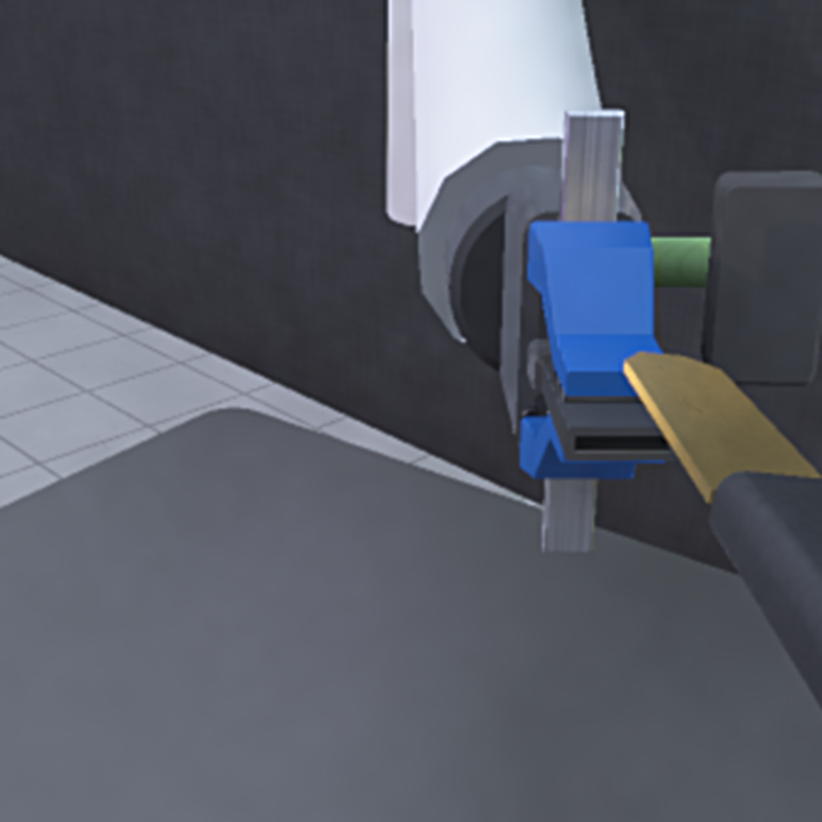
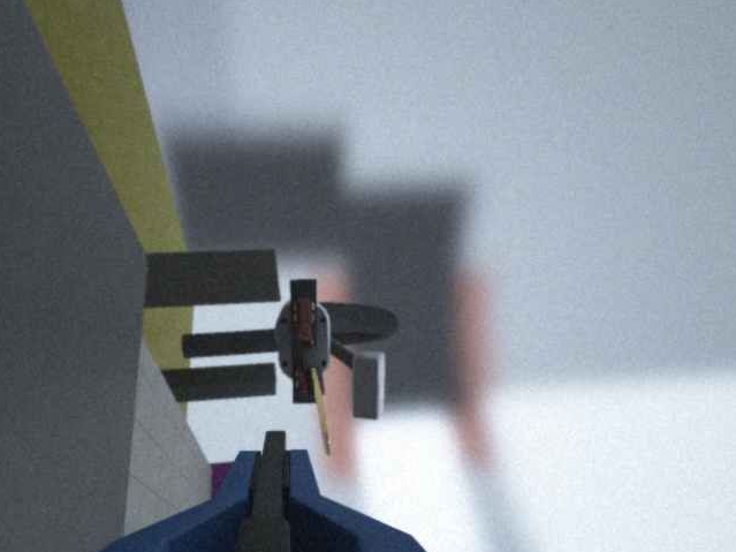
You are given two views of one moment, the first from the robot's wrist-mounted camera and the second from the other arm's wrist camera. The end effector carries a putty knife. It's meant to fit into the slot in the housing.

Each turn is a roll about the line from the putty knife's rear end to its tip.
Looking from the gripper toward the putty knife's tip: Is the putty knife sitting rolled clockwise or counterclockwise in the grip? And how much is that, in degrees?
6° clockwise
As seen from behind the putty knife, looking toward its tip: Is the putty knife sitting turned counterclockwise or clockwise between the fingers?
clockwise
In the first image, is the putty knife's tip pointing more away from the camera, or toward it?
away
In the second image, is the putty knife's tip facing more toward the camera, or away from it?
toward
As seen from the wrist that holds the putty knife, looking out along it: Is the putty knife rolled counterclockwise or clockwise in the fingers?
clockwise
